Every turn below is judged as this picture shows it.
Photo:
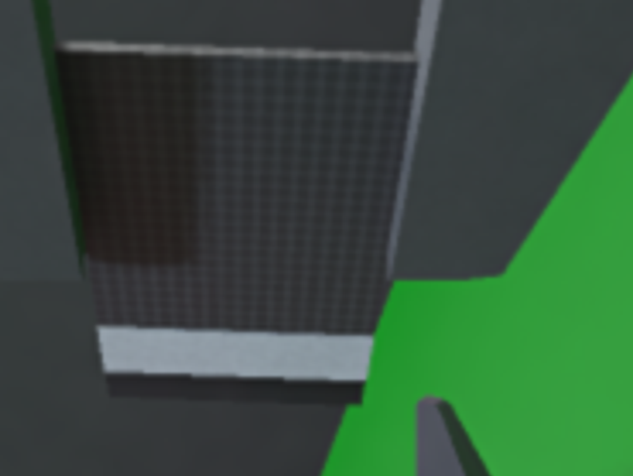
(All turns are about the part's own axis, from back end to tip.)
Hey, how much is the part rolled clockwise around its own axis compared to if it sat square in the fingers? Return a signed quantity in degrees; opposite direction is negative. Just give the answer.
2
